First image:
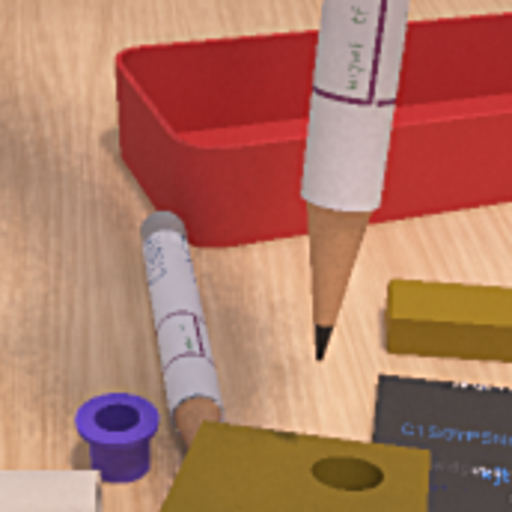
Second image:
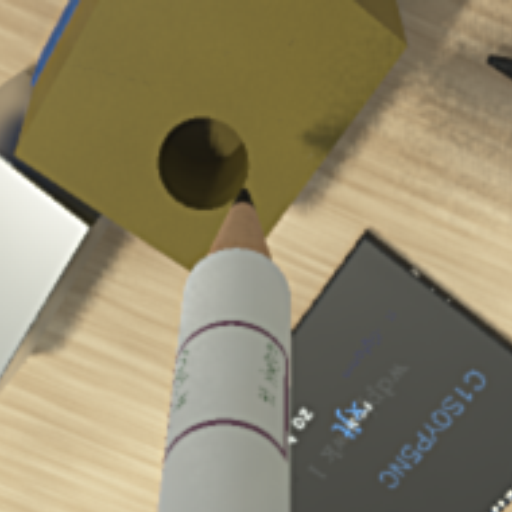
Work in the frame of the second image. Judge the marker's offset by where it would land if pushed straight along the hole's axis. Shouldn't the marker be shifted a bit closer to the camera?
No

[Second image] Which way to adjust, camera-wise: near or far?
Far.

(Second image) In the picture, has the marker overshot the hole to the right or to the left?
It has overshot to the right.

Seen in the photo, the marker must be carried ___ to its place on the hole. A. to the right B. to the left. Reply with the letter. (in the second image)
B

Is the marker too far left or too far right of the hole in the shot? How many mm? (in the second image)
Right, 7.4 mm

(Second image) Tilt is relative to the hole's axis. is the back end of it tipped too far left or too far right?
left
